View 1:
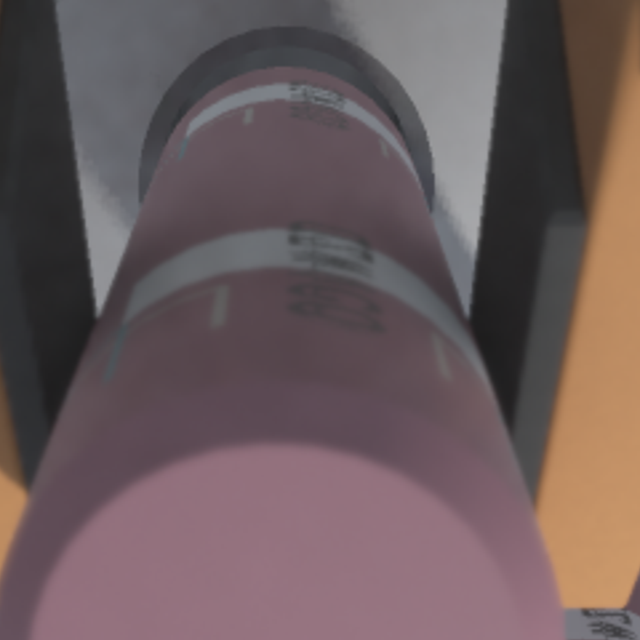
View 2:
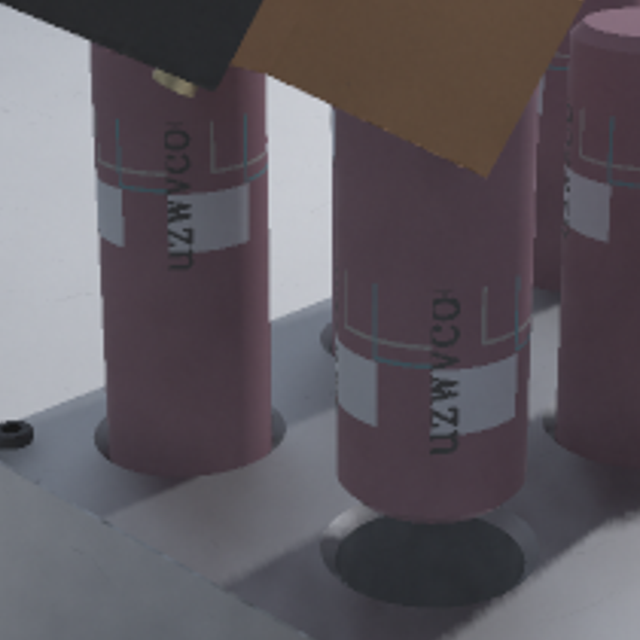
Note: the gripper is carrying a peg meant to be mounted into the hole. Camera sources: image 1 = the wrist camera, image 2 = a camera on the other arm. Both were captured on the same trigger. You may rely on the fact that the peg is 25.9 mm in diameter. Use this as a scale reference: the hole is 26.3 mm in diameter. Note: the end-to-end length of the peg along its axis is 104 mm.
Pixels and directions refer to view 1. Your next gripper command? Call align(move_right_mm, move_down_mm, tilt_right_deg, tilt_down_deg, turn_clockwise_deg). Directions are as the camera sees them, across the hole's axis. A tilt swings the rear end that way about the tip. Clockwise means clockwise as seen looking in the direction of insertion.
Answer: align(0.0, 0.0, 0, 0, 0)
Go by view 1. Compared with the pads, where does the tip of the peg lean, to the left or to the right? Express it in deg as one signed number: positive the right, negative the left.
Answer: 0
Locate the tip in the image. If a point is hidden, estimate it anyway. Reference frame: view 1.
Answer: (286, 211)
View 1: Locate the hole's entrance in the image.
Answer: (286, 192)
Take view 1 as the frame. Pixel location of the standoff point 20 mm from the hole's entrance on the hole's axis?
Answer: (285, 234)
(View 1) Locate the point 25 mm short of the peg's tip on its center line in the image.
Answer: (284, 271)
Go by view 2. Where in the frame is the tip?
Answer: (431, 482)
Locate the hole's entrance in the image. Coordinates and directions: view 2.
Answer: (430, 545)
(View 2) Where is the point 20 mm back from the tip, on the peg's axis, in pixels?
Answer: (432, 346)
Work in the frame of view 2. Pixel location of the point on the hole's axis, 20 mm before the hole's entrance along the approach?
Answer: (431, 413)
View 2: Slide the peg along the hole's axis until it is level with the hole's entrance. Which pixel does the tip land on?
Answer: (430, 545)
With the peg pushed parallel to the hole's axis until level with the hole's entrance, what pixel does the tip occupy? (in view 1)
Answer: (286, 192)
